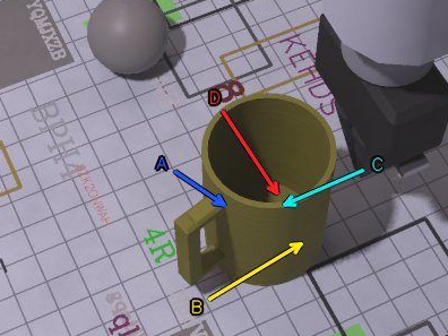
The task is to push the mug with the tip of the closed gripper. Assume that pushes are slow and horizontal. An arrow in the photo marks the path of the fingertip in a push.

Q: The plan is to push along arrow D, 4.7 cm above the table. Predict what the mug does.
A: It slides, and turns clockwise by about 15° (seen from above).
